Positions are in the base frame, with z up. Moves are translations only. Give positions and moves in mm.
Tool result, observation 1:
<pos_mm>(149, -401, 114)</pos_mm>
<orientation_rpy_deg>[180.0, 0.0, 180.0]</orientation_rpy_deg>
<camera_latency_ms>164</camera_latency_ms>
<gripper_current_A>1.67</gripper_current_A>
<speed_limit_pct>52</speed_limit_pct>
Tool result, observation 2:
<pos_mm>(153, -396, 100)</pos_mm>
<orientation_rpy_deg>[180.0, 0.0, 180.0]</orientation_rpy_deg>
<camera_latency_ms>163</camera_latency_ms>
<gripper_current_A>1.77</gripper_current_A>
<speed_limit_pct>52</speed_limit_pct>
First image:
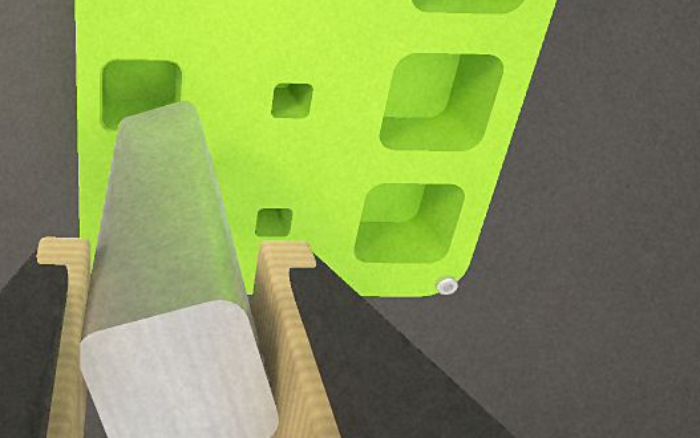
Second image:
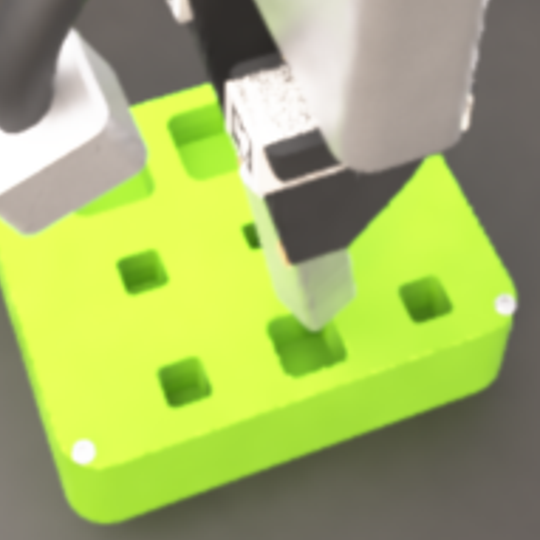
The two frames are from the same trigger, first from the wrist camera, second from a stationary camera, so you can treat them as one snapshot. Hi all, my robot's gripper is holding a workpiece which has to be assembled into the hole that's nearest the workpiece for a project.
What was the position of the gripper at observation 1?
(149, -401, 114)
